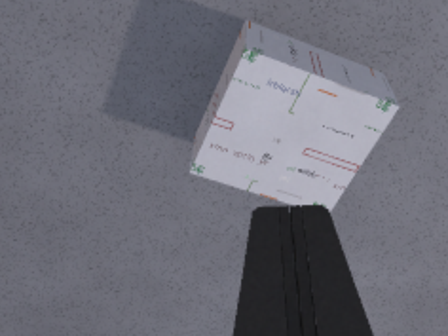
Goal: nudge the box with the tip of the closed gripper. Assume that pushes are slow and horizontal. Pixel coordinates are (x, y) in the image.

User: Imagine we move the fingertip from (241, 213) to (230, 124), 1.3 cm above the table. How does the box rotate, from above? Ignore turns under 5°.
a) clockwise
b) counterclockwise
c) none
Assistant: a
